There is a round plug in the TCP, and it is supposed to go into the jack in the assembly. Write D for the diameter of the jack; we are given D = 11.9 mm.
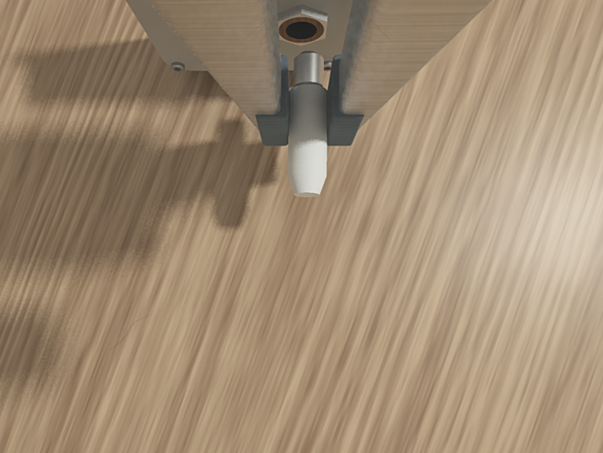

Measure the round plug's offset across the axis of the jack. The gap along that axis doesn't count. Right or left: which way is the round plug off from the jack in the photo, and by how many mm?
Right, 3 mm

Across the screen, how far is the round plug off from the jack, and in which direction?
3 mm to the right
